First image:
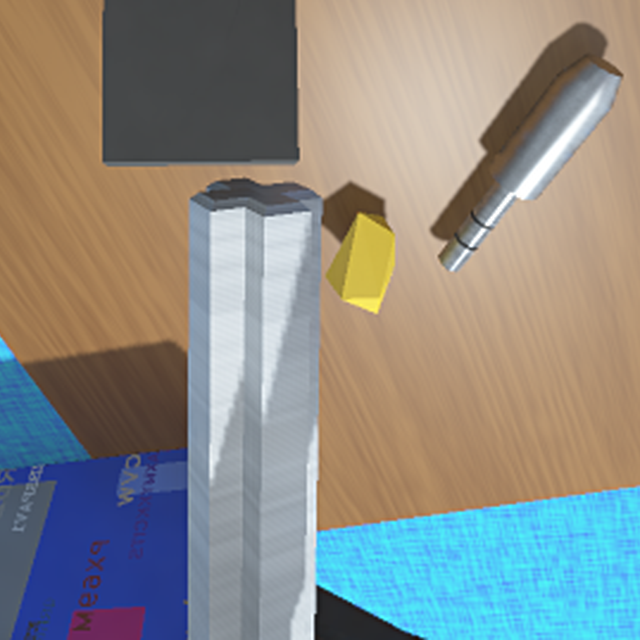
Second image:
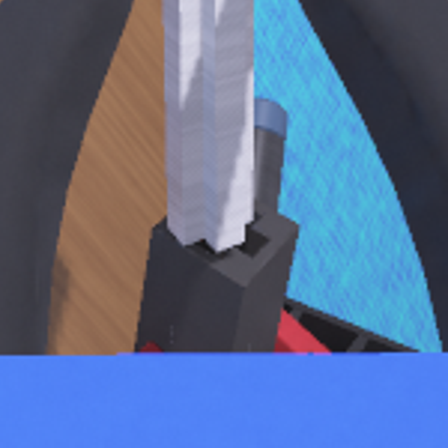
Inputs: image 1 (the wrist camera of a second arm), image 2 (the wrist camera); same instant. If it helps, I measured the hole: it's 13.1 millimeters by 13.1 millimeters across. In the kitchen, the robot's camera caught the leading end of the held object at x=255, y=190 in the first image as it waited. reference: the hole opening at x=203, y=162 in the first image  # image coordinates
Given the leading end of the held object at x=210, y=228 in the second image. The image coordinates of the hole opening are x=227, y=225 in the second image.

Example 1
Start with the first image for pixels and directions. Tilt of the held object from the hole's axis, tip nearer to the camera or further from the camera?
Nearer
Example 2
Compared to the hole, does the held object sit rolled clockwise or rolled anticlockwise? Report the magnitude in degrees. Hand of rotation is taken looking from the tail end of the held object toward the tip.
27 degrees clockwise
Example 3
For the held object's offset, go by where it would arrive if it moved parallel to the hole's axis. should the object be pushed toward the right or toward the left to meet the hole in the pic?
toward the left
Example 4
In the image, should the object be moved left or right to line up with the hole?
Left
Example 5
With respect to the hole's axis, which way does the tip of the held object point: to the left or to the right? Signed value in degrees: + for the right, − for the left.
+1
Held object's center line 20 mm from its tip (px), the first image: x=253, y=376
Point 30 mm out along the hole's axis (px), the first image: x=205, y=465
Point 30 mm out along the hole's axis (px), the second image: x=254, y=75
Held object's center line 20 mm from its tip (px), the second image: x=209, y=117
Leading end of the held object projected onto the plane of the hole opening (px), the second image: x=207, y=242
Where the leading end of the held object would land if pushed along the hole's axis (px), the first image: x=255, y=162
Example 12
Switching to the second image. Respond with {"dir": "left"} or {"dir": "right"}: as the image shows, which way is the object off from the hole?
{"dir": "left"}
